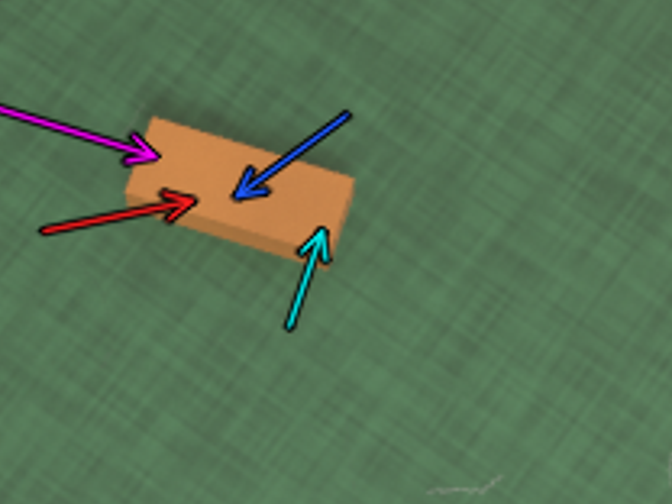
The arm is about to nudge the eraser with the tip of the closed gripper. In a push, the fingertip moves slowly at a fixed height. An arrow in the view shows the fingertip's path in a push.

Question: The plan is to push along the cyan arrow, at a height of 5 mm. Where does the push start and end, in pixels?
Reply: From (289, 326) to (322, 232)

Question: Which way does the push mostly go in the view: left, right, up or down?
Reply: up

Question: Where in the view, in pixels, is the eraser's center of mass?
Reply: (240, 193)

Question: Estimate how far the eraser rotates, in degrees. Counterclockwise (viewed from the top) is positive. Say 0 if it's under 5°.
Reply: 30
